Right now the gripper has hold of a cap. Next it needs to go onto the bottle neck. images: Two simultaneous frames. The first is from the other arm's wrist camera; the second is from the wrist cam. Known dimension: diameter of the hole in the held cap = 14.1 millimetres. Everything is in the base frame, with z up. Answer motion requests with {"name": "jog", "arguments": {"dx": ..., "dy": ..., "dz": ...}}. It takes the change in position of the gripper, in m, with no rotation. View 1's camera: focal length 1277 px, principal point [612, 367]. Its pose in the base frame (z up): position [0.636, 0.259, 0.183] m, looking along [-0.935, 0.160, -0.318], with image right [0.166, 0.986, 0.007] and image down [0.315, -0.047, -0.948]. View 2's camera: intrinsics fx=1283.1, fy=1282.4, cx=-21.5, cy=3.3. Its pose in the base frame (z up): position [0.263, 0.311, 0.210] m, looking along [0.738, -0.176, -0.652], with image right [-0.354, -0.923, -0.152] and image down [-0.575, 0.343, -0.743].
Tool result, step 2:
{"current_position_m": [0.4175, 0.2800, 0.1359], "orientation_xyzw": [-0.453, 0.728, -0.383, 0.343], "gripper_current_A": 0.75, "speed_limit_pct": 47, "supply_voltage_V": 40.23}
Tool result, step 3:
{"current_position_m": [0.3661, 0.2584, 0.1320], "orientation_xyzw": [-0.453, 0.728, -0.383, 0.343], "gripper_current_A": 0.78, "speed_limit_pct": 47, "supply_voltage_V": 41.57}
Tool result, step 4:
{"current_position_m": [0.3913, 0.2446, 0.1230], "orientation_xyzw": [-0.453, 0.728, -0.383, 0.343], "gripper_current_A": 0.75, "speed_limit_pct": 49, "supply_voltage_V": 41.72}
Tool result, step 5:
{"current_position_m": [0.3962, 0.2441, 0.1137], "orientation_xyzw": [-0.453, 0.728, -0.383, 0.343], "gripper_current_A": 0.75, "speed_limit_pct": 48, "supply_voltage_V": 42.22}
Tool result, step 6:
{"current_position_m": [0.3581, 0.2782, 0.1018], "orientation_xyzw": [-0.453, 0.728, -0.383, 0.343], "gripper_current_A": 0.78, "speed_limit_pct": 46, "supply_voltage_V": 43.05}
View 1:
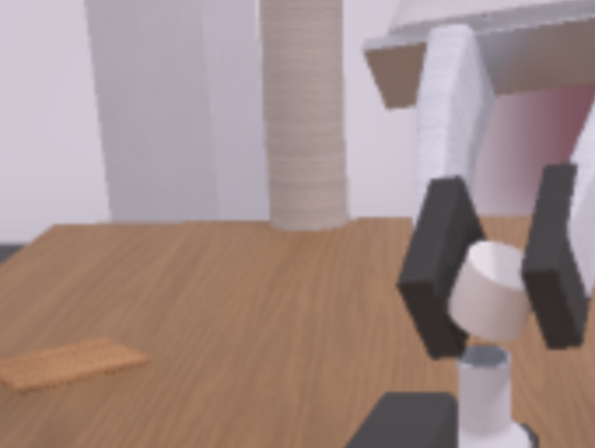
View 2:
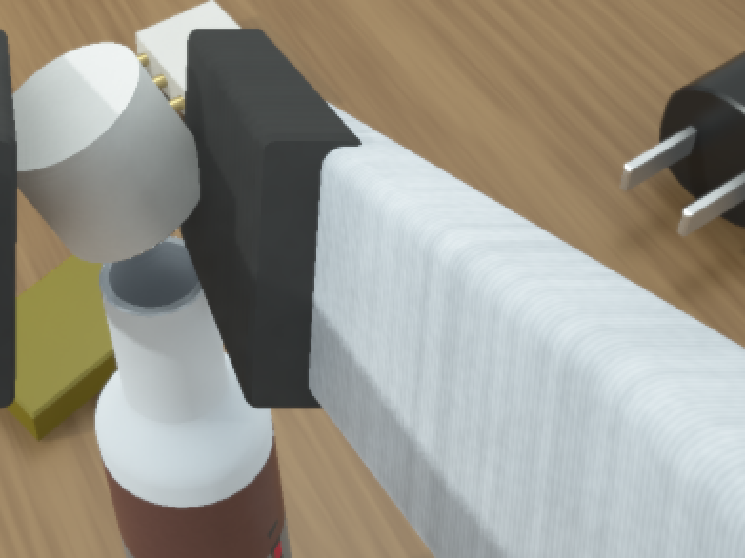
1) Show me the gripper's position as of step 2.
[0.4175, 0.2800, 0.1359]
